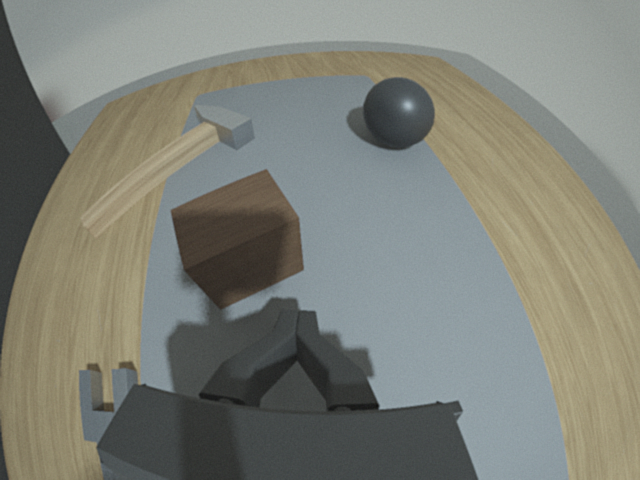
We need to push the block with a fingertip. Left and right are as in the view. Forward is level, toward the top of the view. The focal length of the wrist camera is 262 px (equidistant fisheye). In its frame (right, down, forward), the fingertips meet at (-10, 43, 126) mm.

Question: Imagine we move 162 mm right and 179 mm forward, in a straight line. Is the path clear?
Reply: Yes.

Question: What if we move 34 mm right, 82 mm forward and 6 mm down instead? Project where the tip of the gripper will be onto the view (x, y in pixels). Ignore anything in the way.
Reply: (354, 207)

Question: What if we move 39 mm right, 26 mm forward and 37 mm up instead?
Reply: (387, 241)

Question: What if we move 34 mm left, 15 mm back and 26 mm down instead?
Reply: (244, 359)

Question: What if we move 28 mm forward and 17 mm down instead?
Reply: (302, 289)
